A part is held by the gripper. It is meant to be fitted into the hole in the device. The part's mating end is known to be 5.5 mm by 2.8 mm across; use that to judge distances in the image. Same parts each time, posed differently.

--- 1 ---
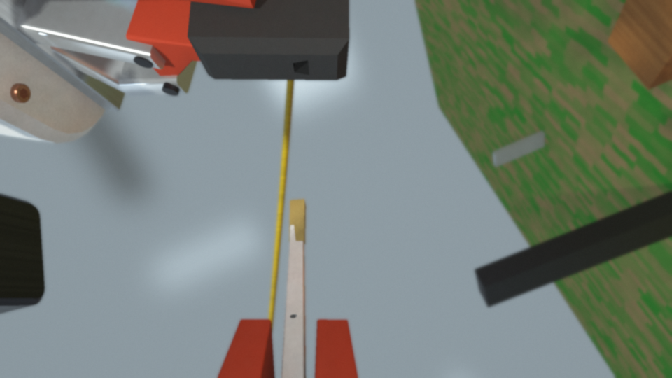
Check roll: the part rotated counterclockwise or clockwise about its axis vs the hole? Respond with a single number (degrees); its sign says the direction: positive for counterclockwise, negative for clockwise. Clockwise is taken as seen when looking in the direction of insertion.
0

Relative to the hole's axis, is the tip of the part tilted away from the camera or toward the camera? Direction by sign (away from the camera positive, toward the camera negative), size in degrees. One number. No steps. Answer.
0

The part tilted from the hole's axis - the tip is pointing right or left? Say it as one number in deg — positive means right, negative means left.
0

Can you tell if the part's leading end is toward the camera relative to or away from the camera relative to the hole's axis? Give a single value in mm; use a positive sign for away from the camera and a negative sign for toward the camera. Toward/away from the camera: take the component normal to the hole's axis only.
0.0

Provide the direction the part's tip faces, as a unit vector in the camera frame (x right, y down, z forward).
[0.00, -0.97, 0.24]

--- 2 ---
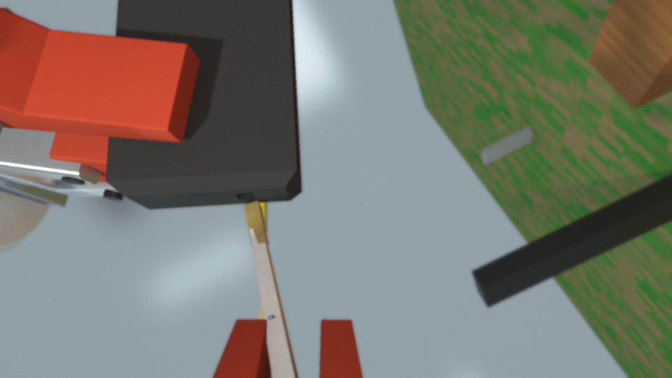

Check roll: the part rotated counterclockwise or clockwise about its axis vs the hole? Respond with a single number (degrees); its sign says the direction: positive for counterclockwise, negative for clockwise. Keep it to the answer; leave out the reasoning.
-1

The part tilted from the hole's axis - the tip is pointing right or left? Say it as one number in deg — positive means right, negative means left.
-9

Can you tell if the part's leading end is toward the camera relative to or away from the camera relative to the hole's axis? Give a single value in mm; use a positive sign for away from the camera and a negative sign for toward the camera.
4.8

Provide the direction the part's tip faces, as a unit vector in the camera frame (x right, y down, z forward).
[-0.23, -0.95, 0.22]

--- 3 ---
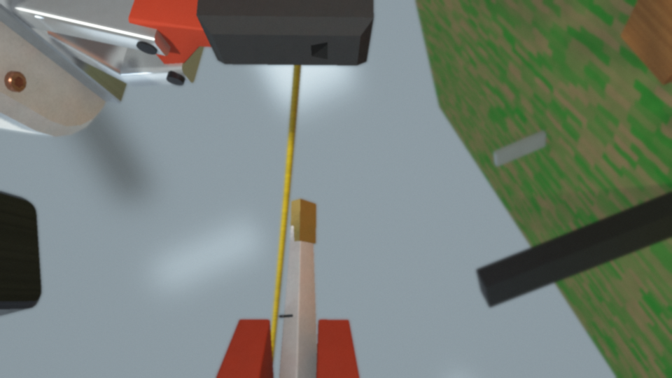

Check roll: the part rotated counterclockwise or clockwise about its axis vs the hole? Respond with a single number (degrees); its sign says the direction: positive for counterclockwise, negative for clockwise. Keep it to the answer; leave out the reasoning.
31

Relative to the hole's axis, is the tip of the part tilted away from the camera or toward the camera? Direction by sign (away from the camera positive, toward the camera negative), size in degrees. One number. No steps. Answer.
0

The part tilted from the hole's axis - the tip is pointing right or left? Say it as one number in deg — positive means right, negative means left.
0

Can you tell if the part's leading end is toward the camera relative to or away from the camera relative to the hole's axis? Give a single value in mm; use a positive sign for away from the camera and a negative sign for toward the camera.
7.6

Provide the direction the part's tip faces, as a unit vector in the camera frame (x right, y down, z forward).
[0.00, -0.97, 0.24]

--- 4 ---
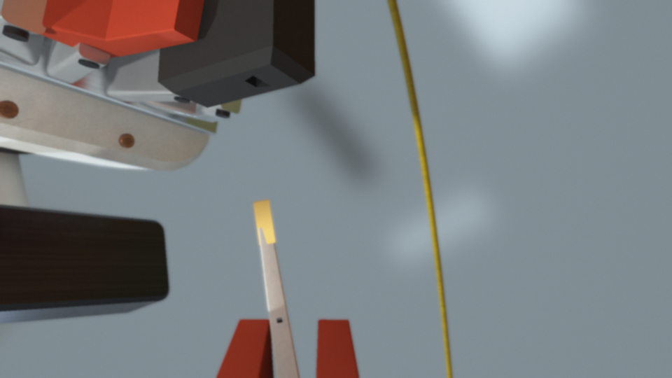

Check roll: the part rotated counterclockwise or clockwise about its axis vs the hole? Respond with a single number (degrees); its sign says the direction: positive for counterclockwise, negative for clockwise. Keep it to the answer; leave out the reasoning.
-39

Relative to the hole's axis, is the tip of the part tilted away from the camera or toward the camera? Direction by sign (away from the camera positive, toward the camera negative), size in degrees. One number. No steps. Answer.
-1

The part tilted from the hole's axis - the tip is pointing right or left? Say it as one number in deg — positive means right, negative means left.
-10

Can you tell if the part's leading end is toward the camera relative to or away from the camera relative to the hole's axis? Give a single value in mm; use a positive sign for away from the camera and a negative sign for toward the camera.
-5.7

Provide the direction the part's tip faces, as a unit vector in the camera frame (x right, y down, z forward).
[-0.17, -0.98, 0.13]

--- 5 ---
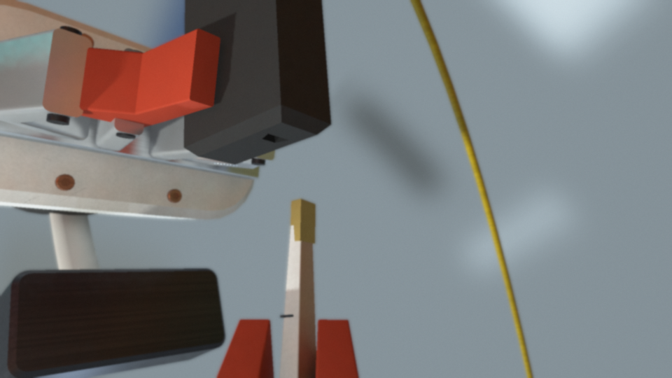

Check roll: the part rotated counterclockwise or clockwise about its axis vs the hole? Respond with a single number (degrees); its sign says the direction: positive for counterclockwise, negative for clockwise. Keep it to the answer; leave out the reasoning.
-11

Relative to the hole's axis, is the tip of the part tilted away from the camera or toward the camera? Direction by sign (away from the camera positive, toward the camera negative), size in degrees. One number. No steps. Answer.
0

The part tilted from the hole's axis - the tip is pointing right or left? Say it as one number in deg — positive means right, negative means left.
4

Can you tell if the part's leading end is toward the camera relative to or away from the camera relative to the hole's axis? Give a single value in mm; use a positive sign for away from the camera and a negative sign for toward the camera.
-4.6

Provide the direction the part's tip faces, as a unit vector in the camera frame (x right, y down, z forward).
[0.00, -0.97, 0.24]

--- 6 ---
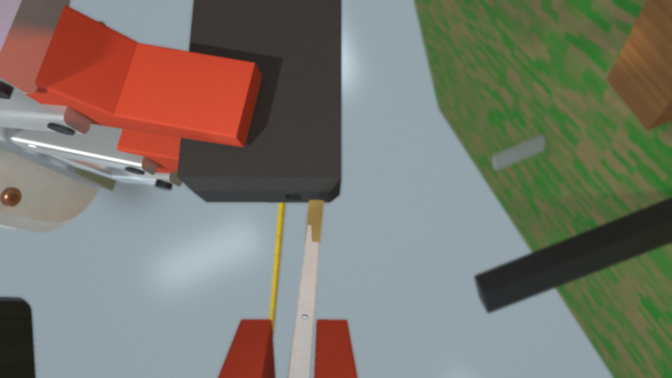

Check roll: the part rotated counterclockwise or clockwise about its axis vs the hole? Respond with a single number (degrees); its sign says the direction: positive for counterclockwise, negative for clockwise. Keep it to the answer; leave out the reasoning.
-3

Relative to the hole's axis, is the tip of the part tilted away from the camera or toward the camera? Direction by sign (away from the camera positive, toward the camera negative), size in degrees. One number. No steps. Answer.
0

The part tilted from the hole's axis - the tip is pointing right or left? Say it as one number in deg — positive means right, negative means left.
5

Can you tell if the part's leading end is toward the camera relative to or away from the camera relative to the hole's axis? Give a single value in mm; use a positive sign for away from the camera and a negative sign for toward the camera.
-5.7

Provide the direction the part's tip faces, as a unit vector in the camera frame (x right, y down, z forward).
[0.09, -0.97, 0.24]

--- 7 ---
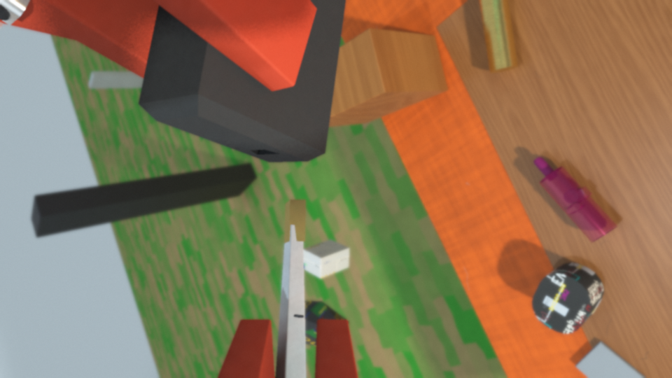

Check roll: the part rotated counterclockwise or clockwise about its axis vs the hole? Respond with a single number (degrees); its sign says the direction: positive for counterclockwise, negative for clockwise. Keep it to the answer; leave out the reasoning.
35

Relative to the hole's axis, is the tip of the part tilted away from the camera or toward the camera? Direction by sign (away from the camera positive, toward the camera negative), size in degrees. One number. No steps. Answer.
6

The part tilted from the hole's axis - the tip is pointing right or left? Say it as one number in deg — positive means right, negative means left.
-6

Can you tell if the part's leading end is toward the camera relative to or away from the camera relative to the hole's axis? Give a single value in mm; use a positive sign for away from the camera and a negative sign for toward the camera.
1.6

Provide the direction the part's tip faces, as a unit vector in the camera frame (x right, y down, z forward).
[0.00, -0.97, 0.24]

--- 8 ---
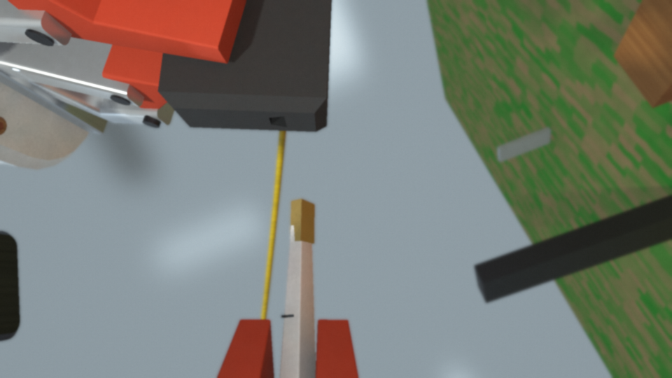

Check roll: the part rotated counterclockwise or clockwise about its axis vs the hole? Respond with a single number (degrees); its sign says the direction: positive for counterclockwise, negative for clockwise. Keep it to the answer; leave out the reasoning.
25

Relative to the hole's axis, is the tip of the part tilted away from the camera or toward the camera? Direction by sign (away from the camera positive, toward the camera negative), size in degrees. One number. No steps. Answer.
2

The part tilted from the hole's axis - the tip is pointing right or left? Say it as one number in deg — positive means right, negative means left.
-2

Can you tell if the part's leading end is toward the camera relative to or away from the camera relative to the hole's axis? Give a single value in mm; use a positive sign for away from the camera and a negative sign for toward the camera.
-0.7

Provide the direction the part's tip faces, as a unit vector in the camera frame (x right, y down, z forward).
[0.00, -0.97, 0.24]
